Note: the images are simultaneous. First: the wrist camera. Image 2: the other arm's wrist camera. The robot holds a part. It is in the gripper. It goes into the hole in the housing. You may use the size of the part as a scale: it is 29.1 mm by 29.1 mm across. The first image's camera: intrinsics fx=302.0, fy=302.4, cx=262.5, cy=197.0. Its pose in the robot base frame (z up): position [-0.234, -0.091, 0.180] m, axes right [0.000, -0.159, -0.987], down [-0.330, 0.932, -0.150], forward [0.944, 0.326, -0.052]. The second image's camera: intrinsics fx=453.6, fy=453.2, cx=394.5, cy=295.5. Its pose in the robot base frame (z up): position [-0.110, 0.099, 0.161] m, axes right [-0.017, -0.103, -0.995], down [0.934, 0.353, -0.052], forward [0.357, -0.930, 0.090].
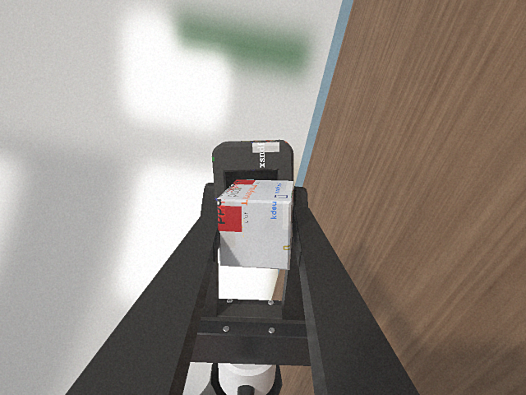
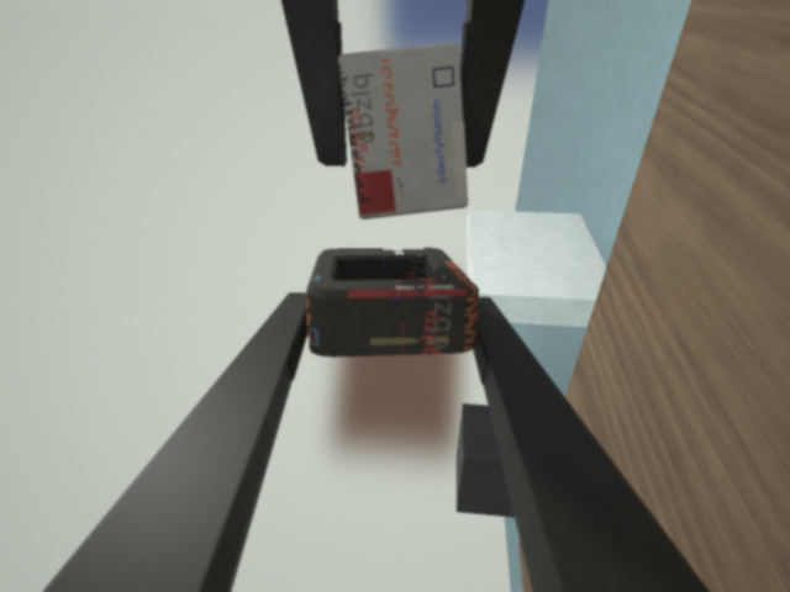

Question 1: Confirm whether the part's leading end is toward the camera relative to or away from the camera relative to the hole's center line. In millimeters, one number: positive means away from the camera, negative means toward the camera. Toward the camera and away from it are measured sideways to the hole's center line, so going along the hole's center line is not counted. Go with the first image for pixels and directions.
0.1
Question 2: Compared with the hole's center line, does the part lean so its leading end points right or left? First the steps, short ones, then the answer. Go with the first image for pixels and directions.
Leading end at [264, 207]
30 mm back along its center line: [257, 227]
If it were straight, that would be at [265, 228]
The difference has a component of 8.0 px left
At about 2.33 px/mm, that's 8.0 / 2.33 = 3.4 mm
Its tail end leans asin(3.4 / 30) = 7° that way, so its leading end points right
Answer: Right
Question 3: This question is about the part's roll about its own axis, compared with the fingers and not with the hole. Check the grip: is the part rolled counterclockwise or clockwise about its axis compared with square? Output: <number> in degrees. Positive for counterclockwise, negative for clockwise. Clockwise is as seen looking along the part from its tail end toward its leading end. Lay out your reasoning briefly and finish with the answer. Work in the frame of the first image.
Across its leading end, its midline runs from [239, 206] to [291, 208]
Square in the fingers, that would run from [239, 204] to [291, 209]
So it's rolled about 3° counterclockwise
Answer: 3
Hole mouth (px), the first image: [252, 197]
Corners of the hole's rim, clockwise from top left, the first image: [224, 172], [278, 170], [278, 220], [228, 222]
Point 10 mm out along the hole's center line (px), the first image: [251, 202]
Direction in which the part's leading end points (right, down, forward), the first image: [0.12, -0.26, 0.96]
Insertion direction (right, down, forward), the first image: [0.01, -0.27, 0.96]
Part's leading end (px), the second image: [409, 208]
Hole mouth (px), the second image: [384, 266]
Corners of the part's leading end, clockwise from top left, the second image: [363, 209], [447, 199], [464, 208], [362, 219]
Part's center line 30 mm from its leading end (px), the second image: [398, 99]
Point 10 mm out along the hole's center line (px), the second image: [384, 233]
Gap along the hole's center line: 17.4 mm
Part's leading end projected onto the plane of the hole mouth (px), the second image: [408, 266]
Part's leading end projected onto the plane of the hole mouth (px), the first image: [264, 198]
